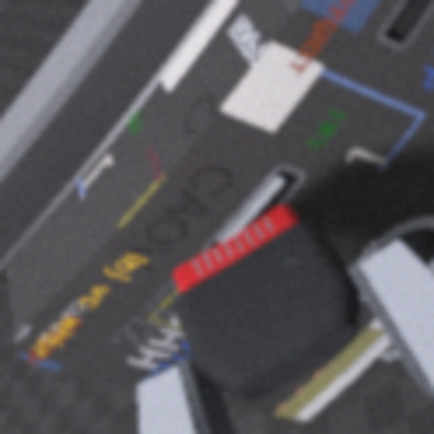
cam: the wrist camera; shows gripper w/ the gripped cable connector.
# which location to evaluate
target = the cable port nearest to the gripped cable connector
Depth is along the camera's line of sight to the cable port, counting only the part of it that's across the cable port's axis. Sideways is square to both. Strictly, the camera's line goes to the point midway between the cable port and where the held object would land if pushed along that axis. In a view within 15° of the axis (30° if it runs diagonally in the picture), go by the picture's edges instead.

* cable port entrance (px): (253, 216)
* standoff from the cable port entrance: 11.4 mm

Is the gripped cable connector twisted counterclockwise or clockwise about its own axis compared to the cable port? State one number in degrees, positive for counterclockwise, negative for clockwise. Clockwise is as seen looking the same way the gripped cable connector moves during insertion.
-24.8

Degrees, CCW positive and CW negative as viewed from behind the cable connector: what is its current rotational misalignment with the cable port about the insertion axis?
-24.8°

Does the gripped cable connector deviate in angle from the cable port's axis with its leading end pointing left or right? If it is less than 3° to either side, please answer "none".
none
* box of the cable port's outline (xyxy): [207, 170, 298, 258]
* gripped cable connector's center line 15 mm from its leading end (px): (269, 311)

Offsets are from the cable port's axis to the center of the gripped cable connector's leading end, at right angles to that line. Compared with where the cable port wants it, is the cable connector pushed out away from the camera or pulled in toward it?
Pulled in

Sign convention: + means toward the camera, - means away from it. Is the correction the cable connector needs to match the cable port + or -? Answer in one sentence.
The correction is -.
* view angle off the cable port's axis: 46.2°
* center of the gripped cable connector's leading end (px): (235, 245)
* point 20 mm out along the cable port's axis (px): (294, 295)
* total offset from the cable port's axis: 8.8 mm
